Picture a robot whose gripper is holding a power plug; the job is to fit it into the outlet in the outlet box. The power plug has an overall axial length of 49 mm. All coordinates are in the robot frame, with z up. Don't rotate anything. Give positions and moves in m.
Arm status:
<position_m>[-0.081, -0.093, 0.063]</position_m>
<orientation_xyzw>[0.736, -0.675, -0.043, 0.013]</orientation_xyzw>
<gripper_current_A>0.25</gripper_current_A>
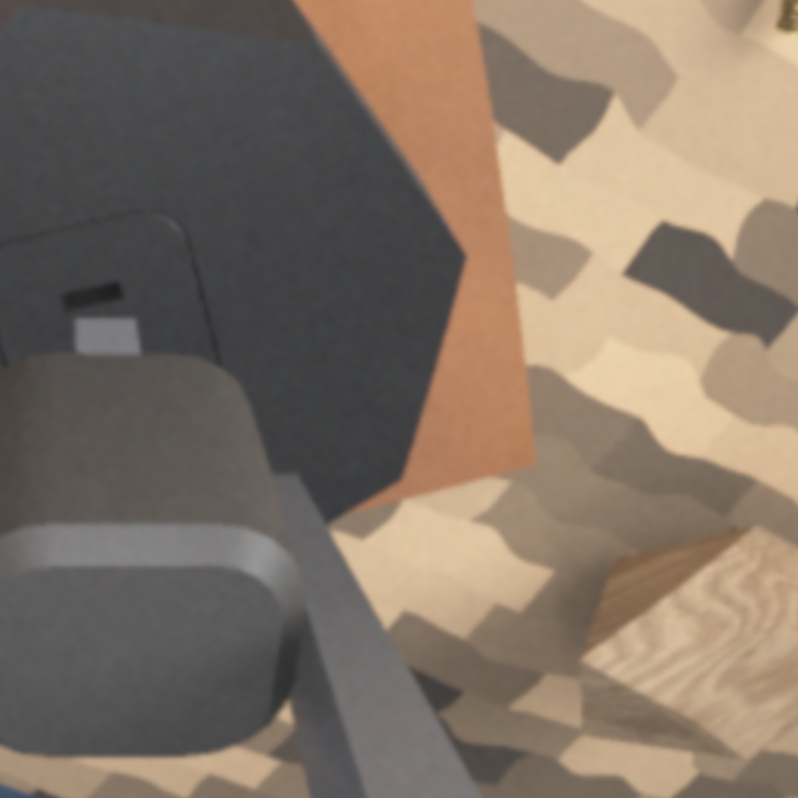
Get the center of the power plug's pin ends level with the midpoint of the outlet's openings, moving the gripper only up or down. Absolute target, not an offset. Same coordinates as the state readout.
[-0.081, -0.093, 0.052]
